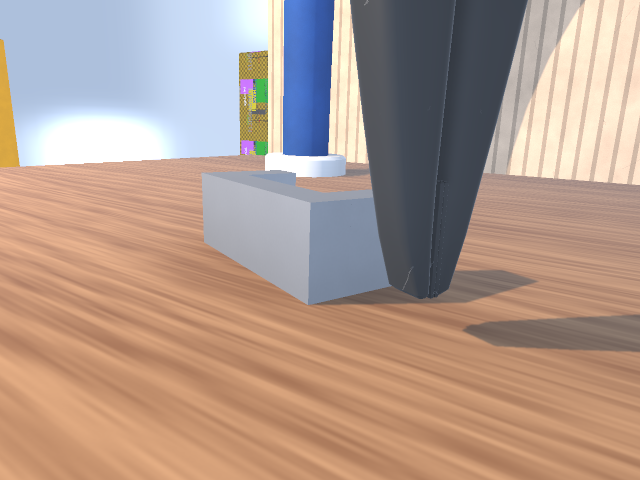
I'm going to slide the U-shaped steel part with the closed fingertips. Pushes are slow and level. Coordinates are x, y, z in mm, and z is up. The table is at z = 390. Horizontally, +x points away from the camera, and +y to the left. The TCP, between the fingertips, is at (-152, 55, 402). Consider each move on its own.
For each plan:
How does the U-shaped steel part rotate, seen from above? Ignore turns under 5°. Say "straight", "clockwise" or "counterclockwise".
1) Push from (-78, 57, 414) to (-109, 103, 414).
clockwise
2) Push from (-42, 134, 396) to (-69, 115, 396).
straight
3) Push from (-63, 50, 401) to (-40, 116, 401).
counterclockwise
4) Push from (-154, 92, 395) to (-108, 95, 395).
counterclockwise
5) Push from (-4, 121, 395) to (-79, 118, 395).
counterclockwise
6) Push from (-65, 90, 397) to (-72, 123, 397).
counterclockwise
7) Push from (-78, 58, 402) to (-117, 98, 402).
clockwise
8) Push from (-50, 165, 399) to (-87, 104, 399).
clockwise
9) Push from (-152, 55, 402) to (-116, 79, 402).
straight
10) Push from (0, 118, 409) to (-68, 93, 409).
clockwise
